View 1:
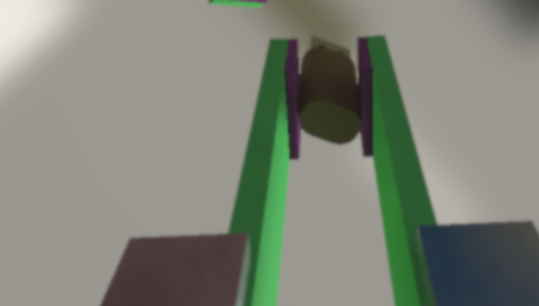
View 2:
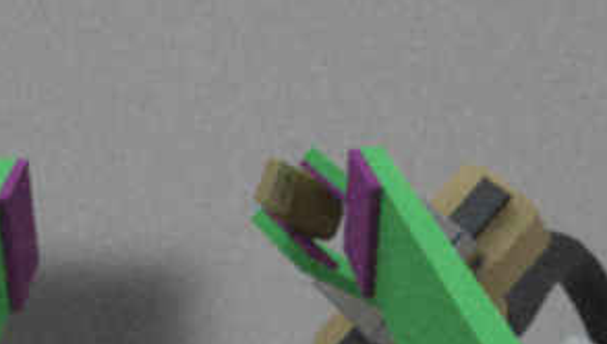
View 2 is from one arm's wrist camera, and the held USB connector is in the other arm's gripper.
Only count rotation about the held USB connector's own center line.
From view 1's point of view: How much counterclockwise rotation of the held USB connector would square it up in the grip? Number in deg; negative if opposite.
25
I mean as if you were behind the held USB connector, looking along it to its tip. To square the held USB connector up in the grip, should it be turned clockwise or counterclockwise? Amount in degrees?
Counterclockwise, 25°
